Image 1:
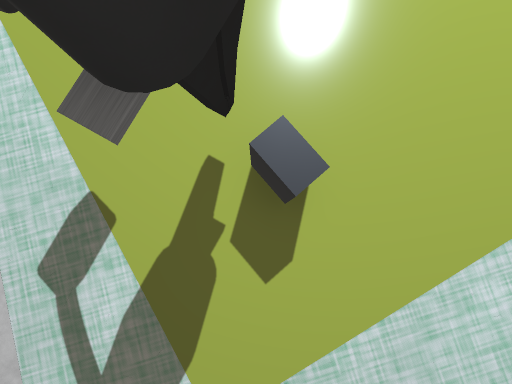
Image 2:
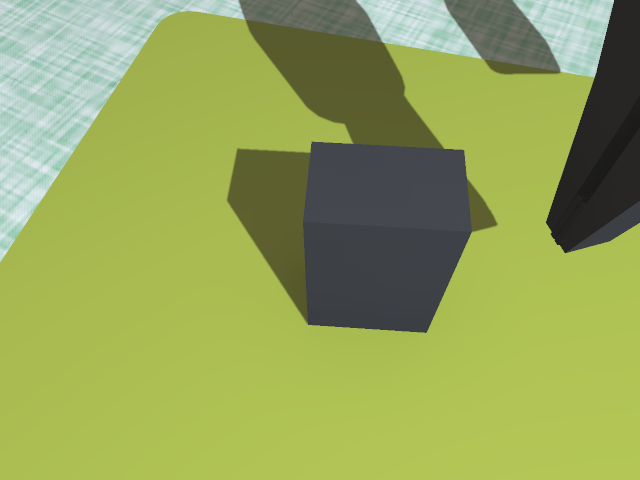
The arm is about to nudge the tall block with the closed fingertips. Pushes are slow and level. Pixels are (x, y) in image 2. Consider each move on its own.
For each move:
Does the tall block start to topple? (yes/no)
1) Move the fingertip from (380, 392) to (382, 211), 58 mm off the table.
yes
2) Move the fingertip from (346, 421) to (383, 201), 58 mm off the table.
yes
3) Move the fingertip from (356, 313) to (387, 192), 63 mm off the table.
yes
